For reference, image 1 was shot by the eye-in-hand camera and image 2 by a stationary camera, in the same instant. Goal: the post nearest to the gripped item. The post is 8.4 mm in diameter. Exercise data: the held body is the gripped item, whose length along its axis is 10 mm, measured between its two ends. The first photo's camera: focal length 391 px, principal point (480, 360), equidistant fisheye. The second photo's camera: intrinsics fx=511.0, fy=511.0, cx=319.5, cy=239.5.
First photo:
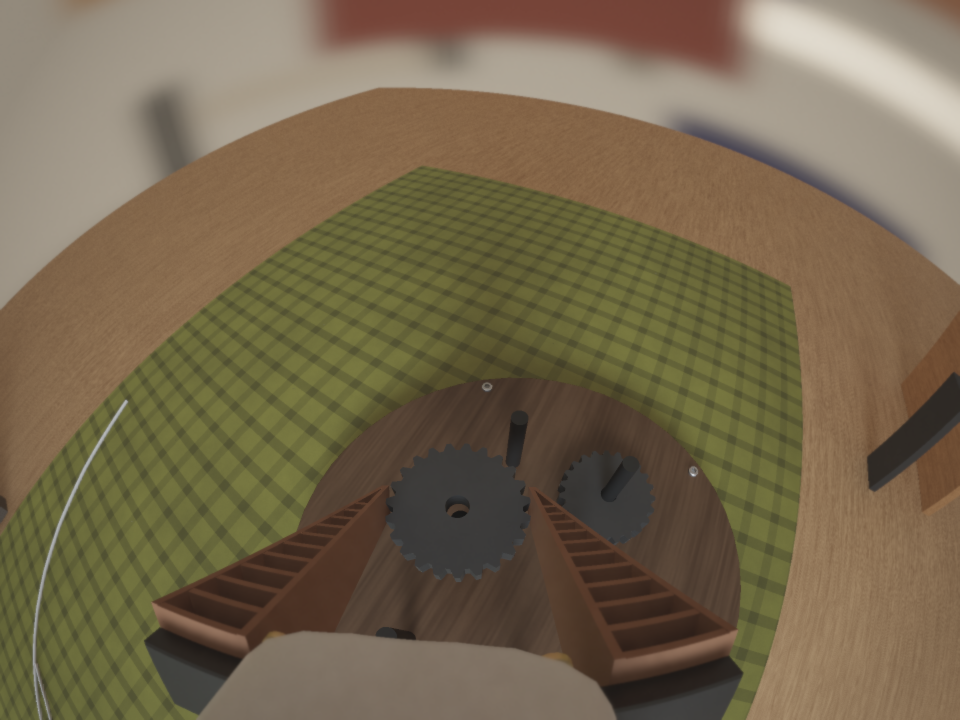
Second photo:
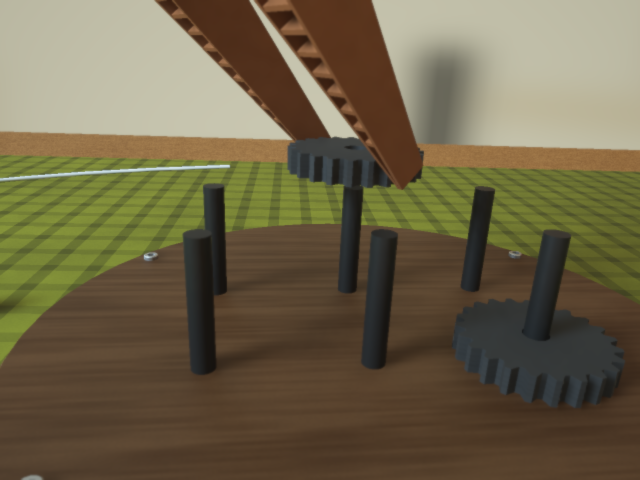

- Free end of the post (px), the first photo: (460, 519)
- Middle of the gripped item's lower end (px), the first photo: (458, 514)
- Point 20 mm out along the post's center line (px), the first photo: (457, 503)
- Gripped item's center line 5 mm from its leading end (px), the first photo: (458, 510)
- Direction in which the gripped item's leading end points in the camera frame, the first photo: [0.00, 0.66, 0.75]
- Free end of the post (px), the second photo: (353, 187)
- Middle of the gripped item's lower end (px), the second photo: (354, 171)
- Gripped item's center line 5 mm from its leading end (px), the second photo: (354, 158)
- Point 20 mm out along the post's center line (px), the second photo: (356, 138)
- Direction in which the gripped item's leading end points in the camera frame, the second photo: [-0.04, 0.94, 0.35]
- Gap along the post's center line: 6.7 mm
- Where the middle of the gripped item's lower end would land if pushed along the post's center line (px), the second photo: (353, 187)
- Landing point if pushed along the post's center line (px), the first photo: (459, 519)
